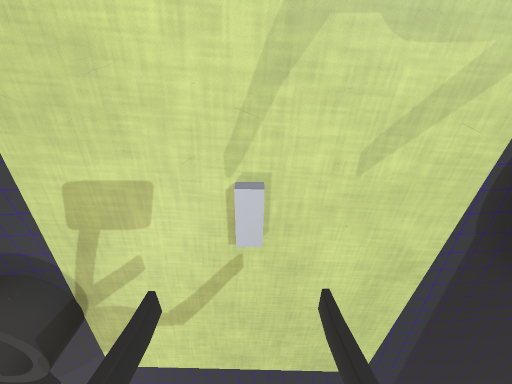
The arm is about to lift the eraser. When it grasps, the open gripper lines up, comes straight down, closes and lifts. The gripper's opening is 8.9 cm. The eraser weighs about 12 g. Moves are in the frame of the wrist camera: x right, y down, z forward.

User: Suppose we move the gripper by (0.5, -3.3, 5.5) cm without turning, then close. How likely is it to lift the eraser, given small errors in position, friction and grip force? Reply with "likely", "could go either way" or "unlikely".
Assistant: could go either way

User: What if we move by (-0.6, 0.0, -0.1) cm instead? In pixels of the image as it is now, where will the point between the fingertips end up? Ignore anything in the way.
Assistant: (227, 301)
